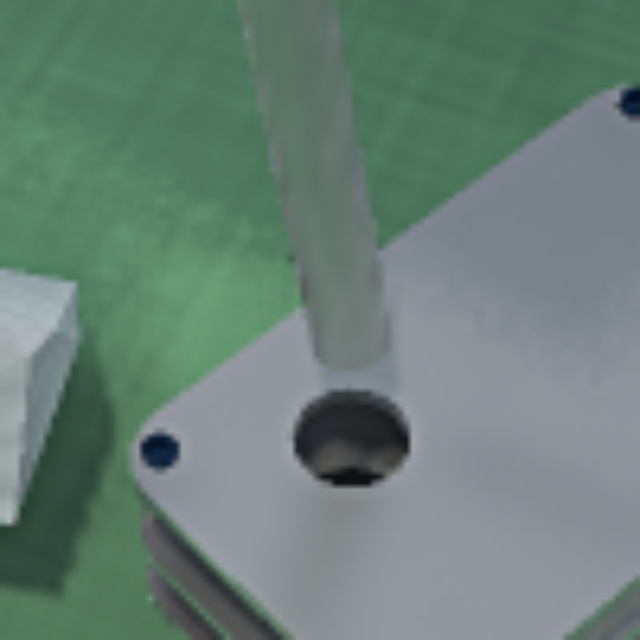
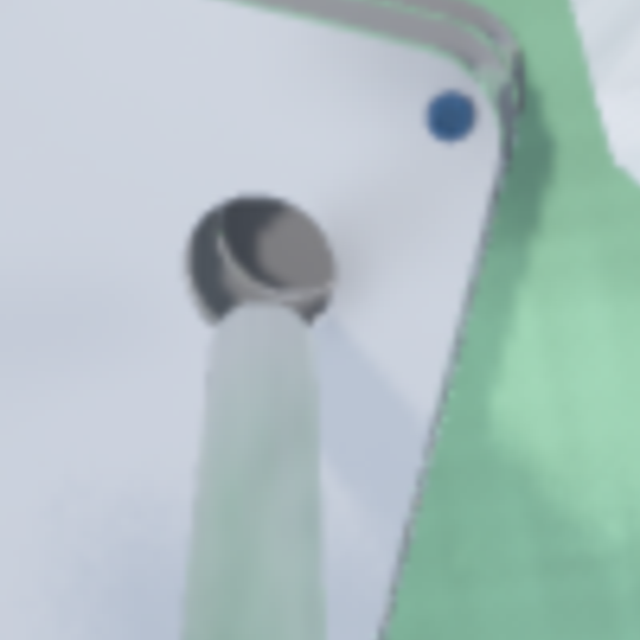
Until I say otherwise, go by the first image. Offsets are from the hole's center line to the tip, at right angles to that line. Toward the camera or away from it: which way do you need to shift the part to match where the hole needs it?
Toward
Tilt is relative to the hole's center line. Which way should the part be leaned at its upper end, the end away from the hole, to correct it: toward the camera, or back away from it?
Toward the camera
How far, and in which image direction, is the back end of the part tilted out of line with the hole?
7.9° to the left
